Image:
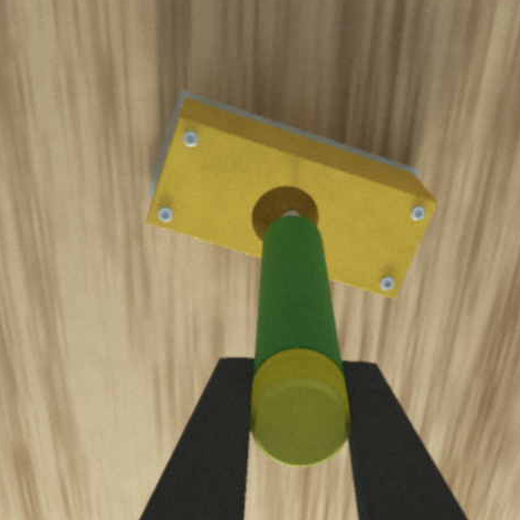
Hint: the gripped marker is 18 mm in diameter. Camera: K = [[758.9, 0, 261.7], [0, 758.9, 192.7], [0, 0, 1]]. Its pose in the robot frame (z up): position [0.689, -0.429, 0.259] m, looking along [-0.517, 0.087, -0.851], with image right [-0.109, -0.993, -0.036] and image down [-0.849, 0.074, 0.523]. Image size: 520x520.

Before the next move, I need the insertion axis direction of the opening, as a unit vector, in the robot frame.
[-0.22, 0.11, -0.97]
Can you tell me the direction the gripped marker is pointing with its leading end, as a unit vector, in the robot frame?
[-0.27, 0.04, -0.96]
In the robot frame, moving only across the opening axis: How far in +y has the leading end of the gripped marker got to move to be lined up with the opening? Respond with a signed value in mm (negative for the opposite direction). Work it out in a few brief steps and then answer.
Move right ≈ -2.6 mm, along [0.11, -0.99, -0.13]
Move away from the camera ≈ 2.9 mm, along [-0.97, -0.13, 0.21]
y: -2.6 × -0.99 + 2.9 × -0.13 = 2.2 mm
So: 2.2
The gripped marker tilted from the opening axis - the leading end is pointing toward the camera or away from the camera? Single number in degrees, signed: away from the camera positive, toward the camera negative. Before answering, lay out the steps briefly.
Leading end at [291, 210]
50 mm back along its center line: [293, 263]
If it were straight, that would be at [306, 269]
The difference has a component of 9.0 px toward the camera
At about 3.29 px/mm, that's 9.0 / 3.29 = 2.7 mm
Its back end leans asin(2.7 / 50) = 3° that way, so its leading end points away from the camera
So: 3
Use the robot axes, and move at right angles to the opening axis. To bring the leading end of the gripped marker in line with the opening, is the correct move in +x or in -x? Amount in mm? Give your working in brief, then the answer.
Move right ≈ -2.6 mm, along [0.11, -0.99, -0.13]
Move away from the camera ≈ 2.9 mm, along [-0.97, -0.13, 0.21]
x: -2.6 × 0.11 + 2.9 × -0.97 = -3.1 mm
So: -x, 3.1 mm
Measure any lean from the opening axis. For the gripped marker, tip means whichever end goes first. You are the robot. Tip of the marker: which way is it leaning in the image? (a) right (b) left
a
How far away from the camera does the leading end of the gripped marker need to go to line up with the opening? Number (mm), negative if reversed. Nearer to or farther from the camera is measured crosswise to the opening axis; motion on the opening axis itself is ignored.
2.9
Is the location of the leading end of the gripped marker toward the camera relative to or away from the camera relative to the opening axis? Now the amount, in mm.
Toward, 2.9 mm
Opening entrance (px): [285, 218]
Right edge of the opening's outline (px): [318, 210]
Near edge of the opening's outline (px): [277, 186]
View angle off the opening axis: 20°
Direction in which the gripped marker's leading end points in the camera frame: [0.02, -0.27, 0.96]
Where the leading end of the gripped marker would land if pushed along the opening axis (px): [290, 208]
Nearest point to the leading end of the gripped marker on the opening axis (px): [285, 219]
